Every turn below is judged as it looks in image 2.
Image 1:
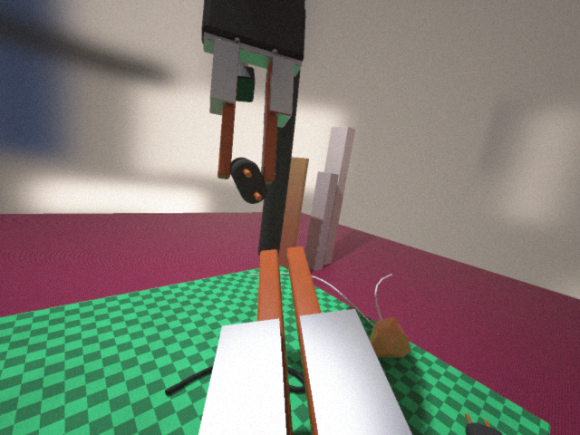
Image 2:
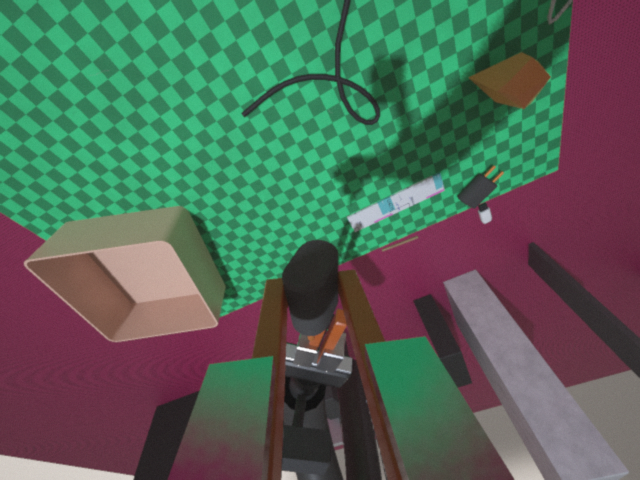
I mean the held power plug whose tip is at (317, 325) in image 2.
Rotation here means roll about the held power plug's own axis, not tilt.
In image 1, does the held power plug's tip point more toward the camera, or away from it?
toward
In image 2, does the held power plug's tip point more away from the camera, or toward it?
away
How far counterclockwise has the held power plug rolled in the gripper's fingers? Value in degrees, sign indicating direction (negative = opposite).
-30
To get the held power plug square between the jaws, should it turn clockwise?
no
